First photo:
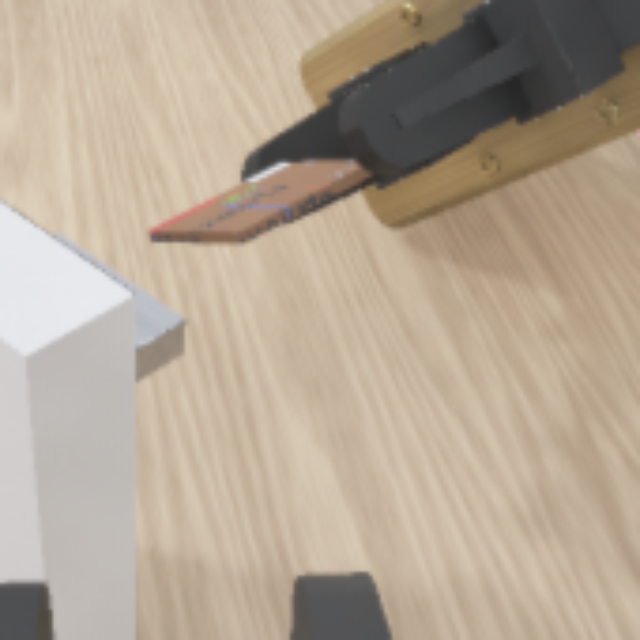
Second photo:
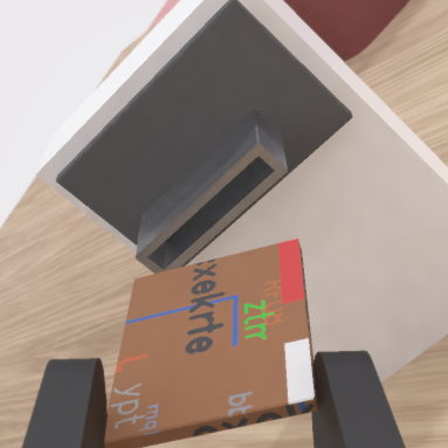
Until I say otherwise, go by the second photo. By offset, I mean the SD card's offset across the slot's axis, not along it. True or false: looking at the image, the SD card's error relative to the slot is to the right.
True

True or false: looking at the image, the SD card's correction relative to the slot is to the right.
False

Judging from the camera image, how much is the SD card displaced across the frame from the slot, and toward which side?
1.2 mm toward the right

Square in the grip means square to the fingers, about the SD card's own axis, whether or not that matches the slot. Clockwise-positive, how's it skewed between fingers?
-16.9°

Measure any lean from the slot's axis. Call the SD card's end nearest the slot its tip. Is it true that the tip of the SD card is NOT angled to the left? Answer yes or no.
yes

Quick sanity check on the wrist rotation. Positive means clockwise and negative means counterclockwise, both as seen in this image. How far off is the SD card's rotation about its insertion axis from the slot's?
28.4°

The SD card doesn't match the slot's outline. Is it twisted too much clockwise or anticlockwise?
clockwise

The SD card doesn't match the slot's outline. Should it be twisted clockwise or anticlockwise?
anticlockwise

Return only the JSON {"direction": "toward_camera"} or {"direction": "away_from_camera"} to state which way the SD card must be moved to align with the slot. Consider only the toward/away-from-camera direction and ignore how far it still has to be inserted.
{"direction": "away_from_camera"}
